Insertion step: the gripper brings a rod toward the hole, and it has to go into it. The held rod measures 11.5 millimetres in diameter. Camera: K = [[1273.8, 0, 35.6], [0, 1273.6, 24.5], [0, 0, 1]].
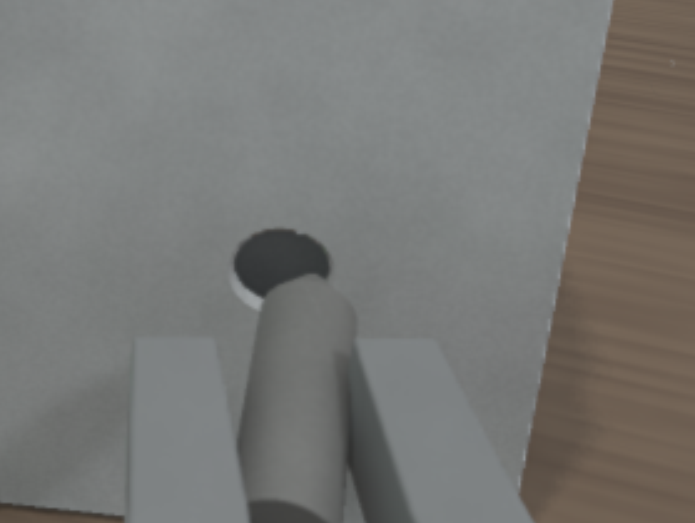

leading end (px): (312, 282)
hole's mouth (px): (281, 272)
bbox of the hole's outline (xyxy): [233, 232, 329, 311]
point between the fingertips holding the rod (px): (278, 386)
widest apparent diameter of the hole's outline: 97 px
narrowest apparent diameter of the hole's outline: 77 px
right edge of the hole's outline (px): (329, 272)
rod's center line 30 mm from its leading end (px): (290, 464)
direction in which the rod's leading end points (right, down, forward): [0.26, -0.46, 0.85]
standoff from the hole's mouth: 9.0 mm
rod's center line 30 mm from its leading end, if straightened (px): (322, 460)
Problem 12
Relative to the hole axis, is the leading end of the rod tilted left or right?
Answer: right
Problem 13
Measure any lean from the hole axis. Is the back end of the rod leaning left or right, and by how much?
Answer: Left, 6°
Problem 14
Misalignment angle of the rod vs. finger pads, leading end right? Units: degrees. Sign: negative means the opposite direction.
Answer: 16
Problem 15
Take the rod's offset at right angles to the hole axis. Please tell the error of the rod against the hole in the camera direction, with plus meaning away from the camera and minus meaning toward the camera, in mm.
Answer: -5.1 mm
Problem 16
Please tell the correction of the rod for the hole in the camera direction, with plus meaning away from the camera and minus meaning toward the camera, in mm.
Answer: +5.1 mm
